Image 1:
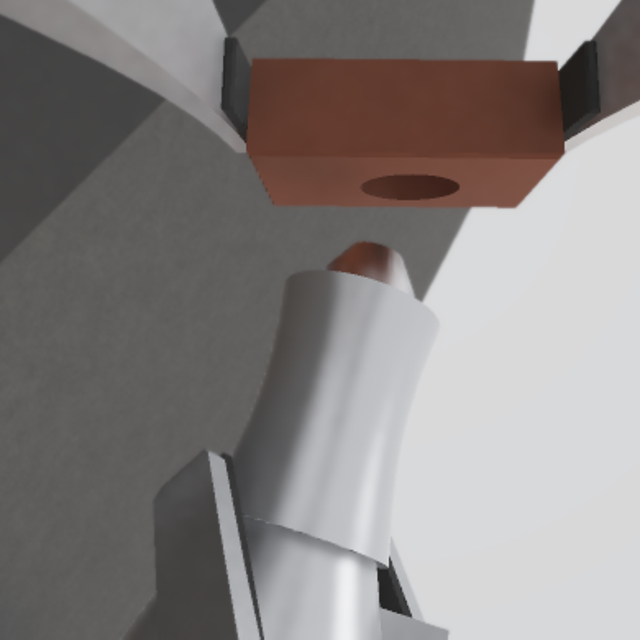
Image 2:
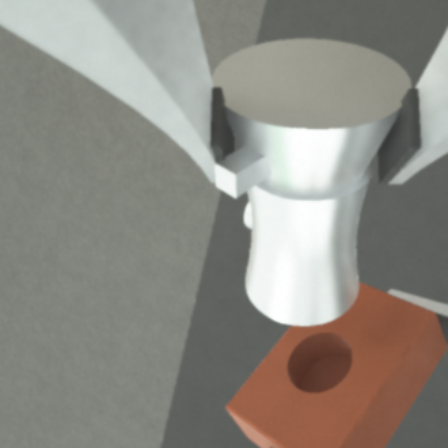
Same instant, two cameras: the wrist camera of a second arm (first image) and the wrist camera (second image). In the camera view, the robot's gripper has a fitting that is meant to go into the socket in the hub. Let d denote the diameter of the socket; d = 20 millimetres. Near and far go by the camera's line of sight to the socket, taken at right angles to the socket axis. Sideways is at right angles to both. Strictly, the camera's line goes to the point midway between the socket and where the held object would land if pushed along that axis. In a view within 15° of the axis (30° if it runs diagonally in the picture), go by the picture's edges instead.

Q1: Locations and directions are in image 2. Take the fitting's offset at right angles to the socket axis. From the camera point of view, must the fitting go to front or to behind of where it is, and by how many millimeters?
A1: To front, 9.3 mm

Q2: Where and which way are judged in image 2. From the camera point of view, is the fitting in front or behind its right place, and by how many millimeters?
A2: Behind, 9.3 mm

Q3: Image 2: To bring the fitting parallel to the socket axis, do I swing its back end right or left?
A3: Left
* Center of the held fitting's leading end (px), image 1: (376, 255)
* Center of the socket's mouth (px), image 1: (409, 188)
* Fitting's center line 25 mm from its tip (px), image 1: (342, 374)
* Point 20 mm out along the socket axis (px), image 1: (411, 288)
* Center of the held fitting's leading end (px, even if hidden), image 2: (300, 309)
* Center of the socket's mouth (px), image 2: (319, 361)
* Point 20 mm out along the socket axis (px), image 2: (295, 319)
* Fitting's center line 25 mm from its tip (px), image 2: (303, 246)
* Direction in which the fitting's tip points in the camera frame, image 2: [0.00, 0.82, 0.57]
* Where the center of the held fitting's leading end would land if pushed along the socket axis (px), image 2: (314, 334)
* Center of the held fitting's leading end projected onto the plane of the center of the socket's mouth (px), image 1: (376, 196)
